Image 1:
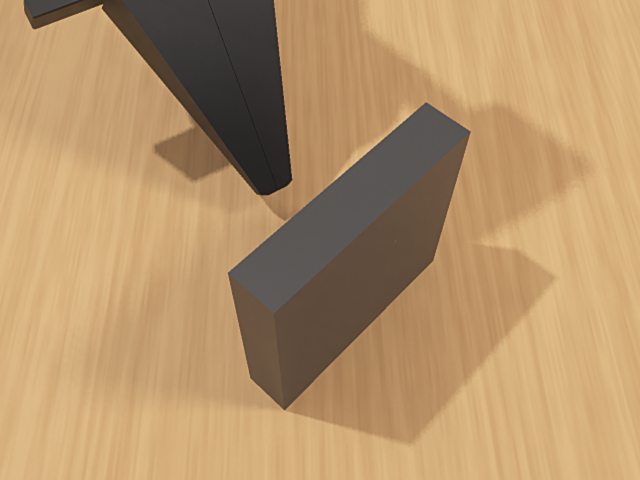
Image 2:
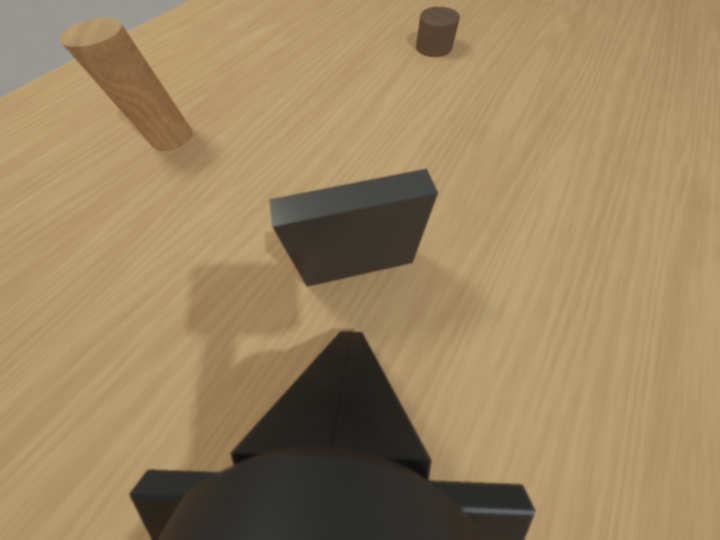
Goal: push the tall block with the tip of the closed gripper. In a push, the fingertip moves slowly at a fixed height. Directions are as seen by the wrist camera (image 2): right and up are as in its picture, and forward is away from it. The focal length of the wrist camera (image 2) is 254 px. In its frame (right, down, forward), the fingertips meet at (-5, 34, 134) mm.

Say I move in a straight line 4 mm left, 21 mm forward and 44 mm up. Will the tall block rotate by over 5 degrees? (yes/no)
yes

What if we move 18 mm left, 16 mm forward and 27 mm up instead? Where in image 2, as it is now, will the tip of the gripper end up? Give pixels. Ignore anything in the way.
(321, 282)

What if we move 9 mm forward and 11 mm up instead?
(351, 310)
